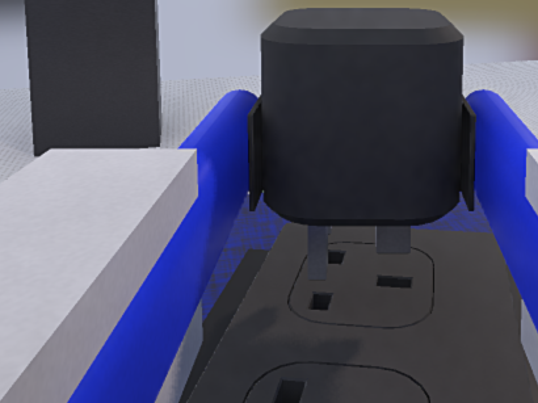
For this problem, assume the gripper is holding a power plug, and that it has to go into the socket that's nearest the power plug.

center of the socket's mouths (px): (364, 279)
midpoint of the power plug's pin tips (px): (361, 250)
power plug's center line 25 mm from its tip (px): (361, 148)
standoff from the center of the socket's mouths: 13.2 mm
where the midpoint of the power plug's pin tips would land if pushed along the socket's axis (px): (361, 303)
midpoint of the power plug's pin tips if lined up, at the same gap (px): (364, 230)
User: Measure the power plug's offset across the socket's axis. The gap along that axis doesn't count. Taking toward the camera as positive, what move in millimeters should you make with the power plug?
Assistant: -10.7 mm
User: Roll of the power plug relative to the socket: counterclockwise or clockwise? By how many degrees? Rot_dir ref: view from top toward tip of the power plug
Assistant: counterclockwise, 7°
